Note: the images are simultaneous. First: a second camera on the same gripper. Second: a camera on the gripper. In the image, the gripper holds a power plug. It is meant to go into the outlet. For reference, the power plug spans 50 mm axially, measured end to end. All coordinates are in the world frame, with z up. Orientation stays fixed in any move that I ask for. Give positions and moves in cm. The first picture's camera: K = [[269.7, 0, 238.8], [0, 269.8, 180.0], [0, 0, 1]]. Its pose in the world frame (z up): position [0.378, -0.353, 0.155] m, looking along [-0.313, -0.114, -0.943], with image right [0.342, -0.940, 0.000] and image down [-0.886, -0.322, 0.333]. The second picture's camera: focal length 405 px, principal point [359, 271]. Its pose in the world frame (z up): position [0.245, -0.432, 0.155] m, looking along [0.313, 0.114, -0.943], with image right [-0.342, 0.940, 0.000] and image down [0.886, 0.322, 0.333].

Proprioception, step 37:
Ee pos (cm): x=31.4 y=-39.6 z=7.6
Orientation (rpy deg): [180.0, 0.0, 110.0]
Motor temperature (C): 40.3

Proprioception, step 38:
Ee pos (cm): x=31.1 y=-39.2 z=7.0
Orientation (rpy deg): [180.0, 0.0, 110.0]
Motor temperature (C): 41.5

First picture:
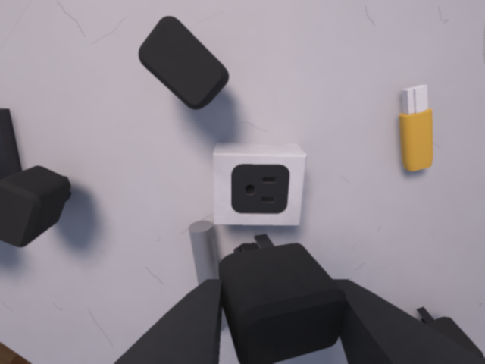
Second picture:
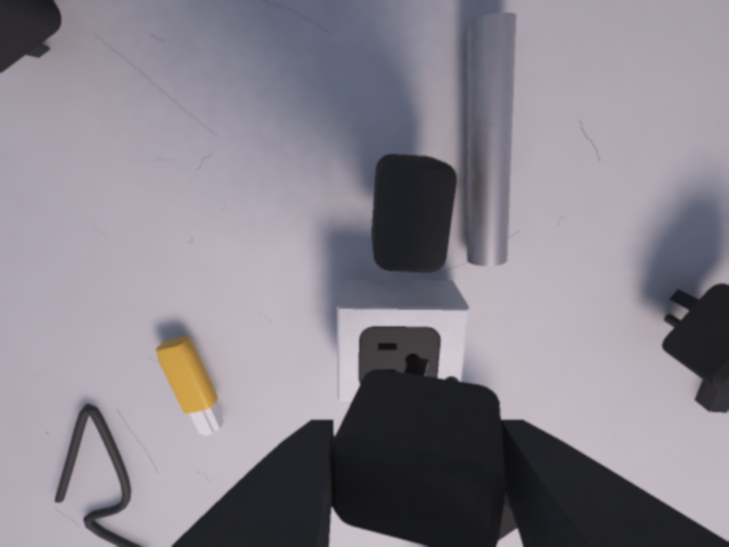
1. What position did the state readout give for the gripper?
x=31.1 y=-39.2 z=7.0

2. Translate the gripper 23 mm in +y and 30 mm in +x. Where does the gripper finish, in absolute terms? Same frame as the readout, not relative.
x=34.1 y=-36.9 z=7.0

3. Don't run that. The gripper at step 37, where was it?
x=31.4 y=-39.6 z=7.6
